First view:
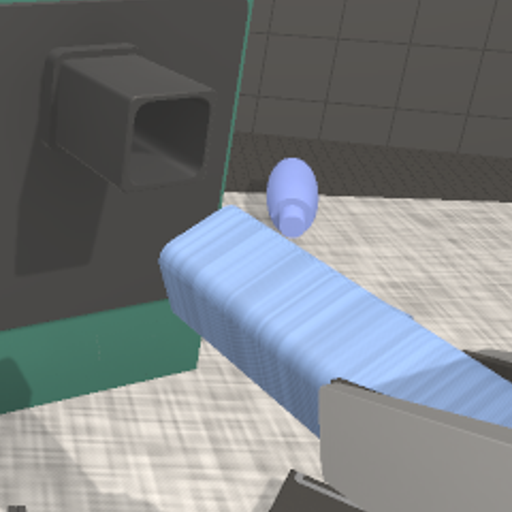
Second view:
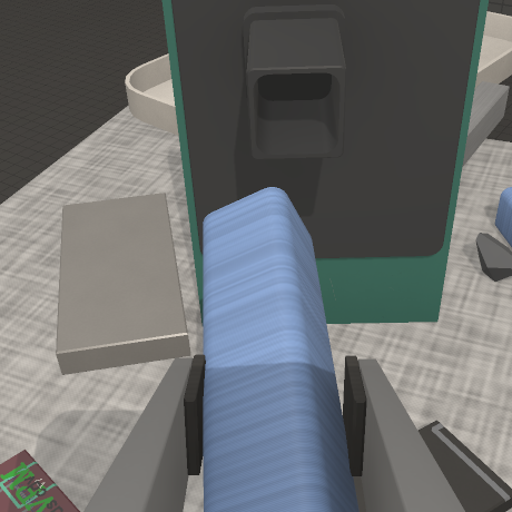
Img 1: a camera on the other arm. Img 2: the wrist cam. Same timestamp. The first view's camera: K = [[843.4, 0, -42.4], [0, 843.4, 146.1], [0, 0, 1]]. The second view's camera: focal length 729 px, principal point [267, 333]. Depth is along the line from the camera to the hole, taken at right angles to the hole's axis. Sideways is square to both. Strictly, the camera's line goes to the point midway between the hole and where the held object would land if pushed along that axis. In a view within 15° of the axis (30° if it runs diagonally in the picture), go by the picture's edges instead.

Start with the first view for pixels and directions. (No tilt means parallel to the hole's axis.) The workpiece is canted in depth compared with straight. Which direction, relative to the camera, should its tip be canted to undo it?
Away from the camera
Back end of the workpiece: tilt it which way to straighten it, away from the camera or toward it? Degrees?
Toward the camera, 5°
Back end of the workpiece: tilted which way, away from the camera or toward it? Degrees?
Away from the camera, 5°
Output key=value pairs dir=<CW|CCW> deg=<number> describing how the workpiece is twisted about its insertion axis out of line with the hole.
dir=CCW deg=24
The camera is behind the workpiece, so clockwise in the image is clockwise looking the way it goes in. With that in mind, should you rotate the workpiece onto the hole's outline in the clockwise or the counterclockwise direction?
Rotate it in the clockwise direction.
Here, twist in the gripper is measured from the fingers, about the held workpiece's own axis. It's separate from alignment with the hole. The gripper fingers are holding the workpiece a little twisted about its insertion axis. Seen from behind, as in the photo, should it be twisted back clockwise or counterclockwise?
Clockwise
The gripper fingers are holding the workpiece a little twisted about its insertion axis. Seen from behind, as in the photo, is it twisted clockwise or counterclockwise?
Counterclockwise
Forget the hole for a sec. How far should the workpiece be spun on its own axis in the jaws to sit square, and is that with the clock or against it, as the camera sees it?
26 degrees with the clock
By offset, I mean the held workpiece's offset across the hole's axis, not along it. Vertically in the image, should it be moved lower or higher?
Higher
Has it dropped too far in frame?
Yes
